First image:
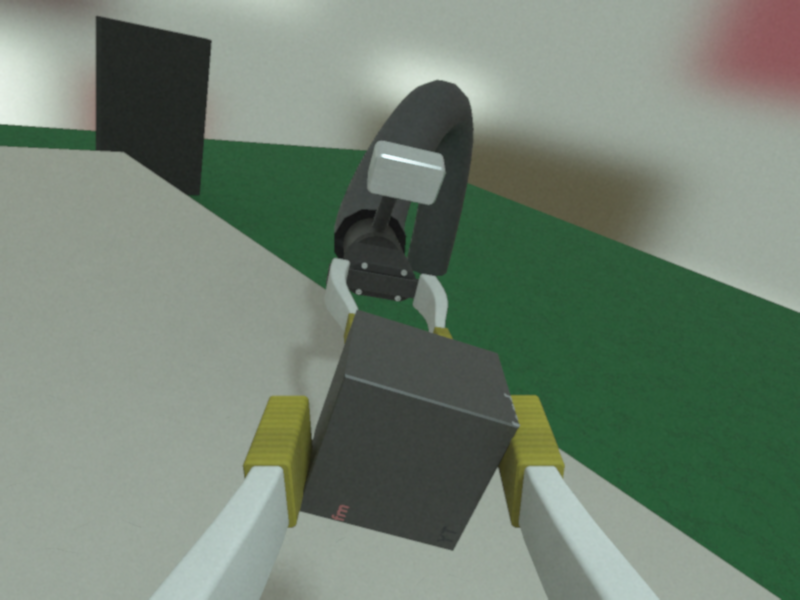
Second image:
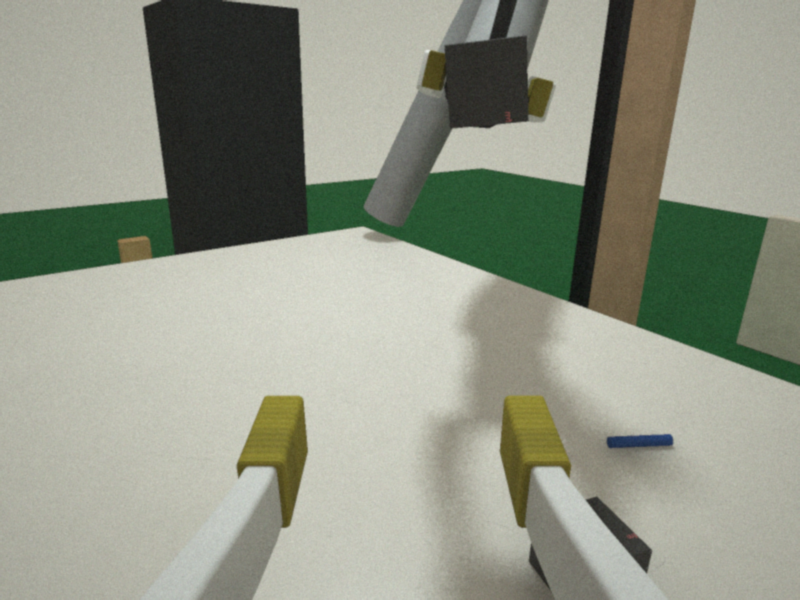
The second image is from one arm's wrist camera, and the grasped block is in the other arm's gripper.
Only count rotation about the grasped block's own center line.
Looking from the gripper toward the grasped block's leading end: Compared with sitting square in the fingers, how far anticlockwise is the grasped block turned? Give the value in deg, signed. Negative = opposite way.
-19.3
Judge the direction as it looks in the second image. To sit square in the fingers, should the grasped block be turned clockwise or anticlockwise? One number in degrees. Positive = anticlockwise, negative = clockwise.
-19.3
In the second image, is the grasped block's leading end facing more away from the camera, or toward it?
Toward
